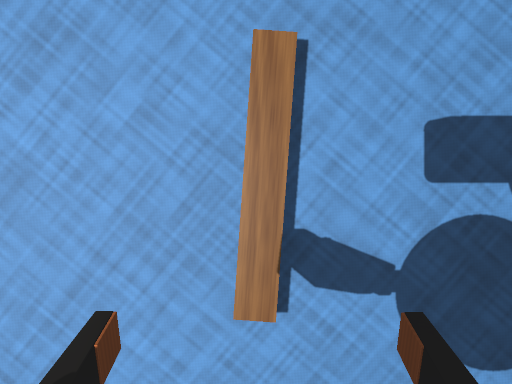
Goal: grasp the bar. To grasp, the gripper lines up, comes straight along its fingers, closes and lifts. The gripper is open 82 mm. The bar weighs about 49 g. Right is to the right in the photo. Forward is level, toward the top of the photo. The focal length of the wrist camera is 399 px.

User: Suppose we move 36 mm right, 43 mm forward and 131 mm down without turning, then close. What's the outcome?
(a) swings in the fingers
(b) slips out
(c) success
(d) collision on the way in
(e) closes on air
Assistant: d
